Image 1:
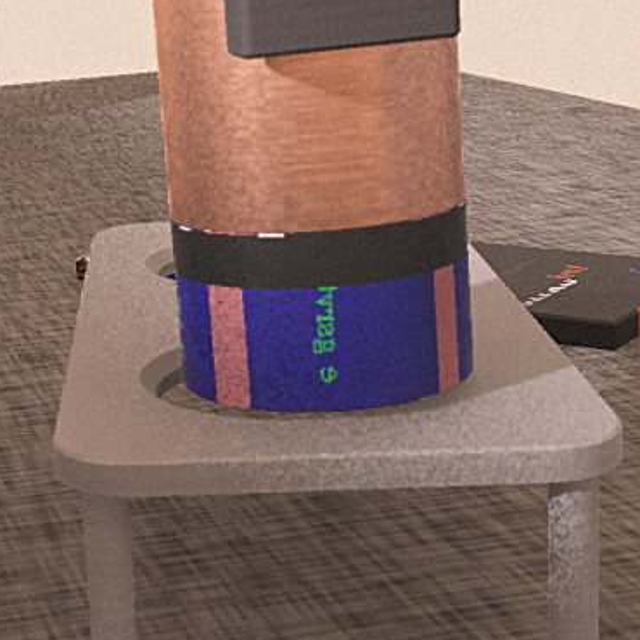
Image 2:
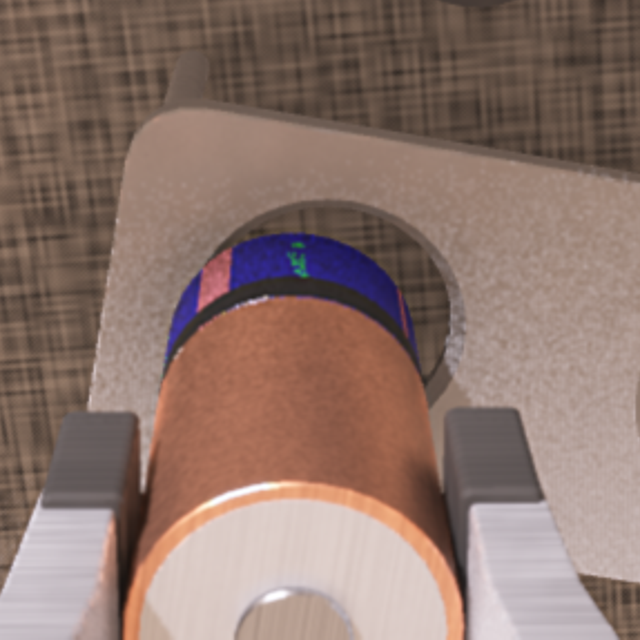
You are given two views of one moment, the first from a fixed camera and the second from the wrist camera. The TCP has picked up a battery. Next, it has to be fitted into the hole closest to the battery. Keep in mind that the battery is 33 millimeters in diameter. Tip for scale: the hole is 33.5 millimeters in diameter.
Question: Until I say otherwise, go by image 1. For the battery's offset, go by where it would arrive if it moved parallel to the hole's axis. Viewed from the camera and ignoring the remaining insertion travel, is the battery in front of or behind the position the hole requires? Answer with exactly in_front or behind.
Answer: in_front
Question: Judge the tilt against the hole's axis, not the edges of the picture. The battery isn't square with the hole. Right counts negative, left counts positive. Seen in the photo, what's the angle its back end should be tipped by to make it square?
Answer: -2°
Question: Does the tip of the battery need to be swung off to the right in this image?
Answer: No.
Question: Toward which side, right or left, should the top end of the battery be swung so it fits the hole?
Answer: right
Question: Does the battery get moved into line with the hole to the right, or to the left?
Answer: left
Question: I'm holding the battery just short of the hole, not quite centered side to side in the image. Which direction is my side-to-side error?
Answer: Rightward.
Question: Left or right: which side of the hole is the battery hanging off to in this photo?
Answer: right
